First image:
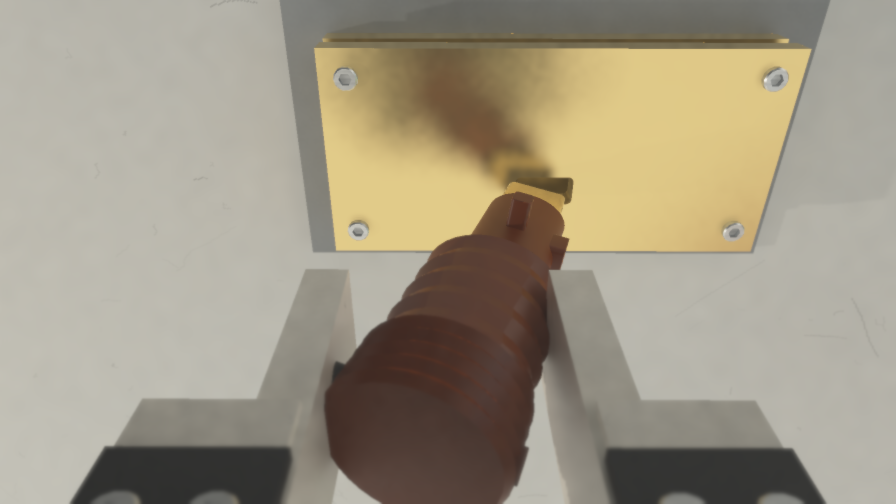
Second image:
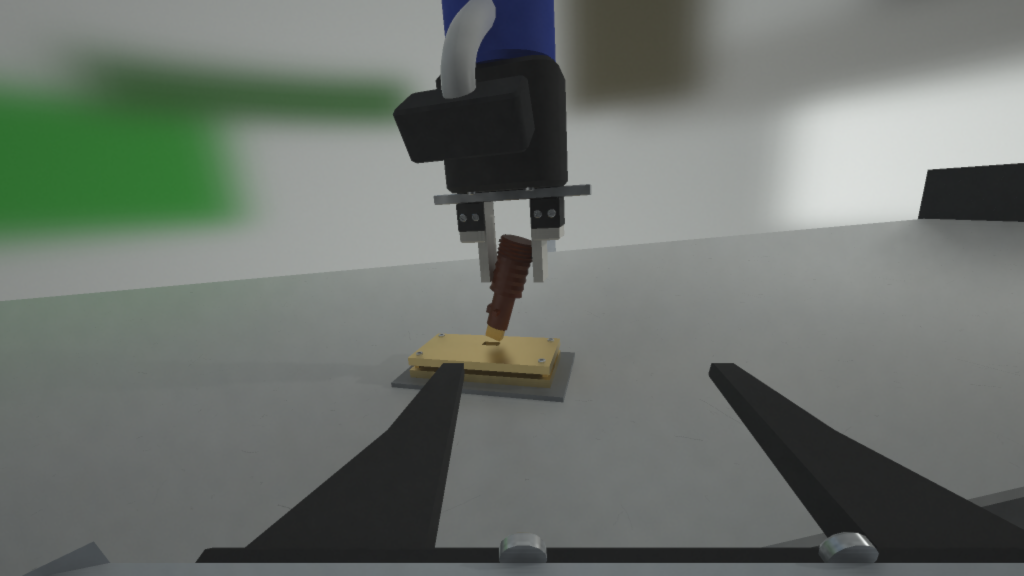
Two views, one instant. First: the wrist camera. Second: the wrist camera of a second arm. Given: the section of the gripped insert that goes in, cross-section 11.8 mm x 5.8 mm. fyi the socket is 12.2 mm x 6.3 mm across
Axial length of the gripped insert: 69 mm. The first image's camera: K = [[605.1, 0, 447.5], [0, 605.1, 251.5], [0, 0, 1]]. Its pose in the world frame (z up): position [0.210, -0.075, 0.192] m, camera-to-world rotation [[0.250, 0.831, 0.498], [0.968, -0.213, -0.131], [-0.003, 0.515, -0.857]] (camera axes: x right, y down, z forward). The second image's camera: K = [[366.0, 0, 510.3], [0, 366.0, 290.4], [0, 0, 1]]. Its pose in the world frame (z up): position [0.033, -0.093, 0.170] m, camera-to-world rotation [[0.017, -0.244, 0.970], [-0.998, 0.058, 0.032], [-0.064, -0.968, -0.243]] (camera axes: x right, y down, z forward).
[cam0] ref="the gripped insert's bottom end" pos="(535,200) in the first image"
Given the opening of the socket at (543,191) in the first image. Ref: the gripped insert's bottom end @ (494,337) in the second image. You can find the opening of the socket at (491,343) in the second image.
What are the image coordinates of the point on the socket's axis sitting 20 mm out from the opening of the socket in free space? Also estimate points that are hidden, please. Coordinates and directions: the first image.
(558,237)

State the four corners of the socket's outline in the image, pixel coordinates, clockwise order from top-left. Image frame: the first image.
(515,177), (574,177), (570,204), (514,204)

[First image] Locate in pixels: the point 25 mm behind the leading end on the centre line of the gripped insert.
(505,260)

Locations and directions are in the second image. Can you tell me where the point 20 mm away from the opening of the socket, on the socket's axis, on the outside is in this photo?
(489,316)

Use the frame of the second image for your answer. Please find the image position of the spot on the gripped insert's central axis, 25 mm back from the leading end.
(502,304)

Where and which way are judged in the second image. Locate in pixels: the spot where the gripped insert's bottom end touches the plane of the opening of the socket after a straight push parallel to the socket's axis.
(494,343)

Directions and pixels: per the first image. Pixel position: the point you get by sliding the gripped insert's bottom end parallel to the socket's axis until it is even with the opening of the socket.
(532,189)

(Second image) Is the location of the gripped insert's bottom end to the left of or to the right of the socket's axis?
Right

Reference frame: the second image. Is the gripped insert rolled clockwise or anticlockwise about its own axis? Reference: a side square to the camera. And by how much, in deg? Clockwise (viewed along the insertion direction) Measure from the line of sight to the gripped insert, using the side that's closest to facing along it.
20 degrees clockwise

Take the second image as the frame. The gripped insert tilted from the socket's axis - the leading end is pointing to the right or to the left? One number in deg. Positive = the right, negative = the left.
-17

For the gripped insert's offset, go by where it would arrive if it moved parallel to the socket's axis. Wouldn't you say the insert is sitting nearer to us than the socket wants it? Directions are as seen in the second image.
Yes

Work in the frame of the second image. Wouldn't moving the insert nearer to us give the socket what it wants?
No

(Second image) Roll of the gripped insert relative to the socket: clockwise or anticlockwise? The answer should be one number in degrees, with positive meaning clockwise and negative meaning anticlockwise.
8

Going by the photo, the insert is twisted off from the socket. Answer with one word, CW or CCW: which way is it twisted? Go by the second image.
CW

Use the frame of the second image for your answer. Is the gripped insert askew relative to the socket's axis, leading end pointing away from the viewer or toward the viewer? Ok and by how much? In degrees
7 degrees away

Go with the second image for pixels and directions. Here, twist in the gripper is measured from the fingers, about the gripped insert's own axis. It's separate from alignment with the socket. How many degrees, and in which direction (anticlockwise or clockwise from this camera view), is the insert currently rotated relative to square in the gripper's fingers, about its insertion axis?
8°, clockwise

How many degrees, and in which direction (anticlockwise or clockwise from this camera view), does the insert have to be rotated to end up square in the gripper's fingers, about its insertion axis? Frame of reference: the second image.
8°, anticlockwise

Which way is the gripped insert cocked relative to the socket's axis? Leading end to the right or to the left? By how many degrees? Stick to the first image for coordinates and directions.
17 degrees right

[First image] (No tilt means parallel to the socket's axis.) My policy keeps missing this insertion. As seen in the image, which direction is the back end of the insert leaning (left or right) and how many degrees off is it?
Left, 17 degrees
